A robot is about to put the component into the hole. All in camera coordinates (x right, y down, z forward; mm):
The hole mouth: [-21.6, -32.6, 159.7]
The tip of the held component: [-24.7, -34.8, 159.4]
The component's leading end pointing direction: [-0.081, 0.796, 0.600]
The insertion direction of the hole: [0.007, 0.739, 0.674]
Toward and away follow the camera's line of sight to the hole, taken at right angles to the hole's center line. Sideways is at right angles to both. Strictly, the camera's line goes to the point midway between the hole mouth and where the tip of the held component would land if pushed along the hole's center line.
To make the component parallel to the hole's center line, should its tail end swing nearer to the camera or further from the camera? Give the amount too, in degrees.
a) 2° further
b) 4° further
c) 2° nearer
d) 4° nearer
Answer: d

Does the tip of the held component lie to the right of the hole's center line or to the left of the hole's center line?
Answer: left

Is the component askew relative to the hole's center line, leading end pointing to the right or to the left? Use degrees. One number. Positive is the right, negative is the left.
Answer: -6
